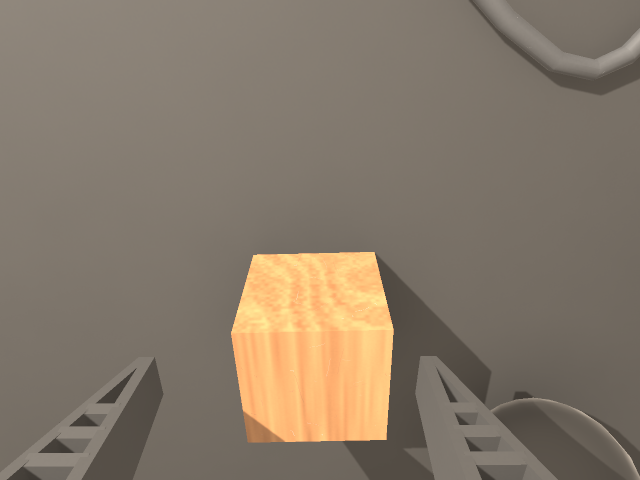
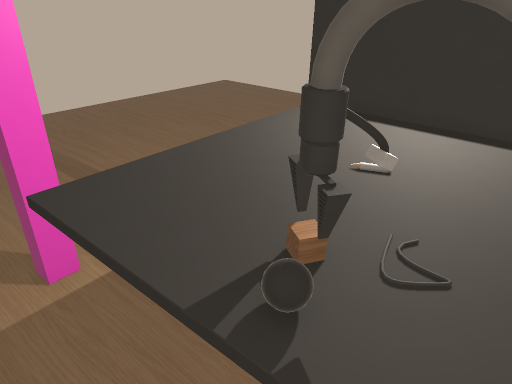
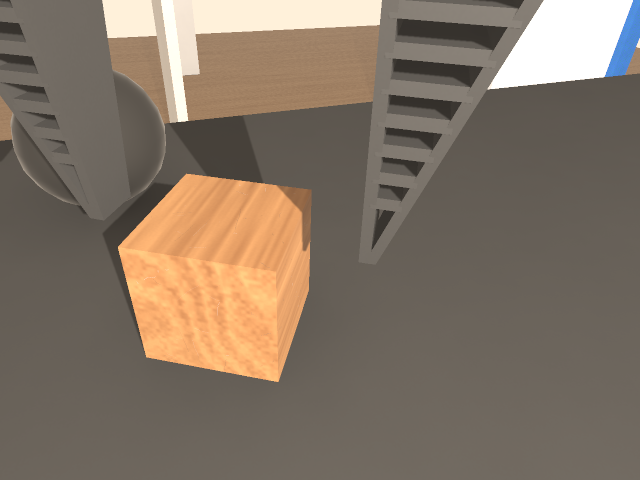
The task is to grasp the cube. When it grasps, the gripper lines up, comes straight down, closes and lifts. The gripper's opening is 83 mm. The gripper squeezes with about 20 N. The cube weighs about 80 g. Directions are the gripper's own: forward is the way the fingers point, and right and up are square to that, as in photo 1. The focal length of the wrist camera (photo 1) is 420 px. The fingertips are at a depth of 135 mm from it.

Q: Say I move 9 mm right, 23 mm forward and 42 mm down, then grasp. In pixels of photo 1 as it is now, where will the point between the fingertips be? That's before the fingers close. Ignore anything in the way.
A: [318, 408]

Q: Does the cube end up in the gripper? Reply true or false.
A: true

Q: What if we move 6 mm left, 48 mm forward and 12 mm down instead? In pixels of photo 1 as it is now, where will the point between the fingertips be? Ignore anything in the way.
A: [282, 314]

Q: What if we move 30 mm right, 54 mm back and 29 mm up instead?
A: [432, 475]

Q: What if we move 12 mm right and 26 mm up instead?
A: [328, 308]

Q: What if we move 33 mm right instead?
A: [389, 375]

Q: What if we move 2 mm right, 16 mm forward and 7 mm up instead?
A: [297, 327]

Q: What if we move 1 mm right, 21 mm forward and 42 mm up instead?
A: [292, 229]

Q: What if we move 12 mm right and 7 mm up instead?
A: [325, 358]

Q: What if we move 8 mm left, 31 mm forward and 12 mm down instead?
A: [273, 341]
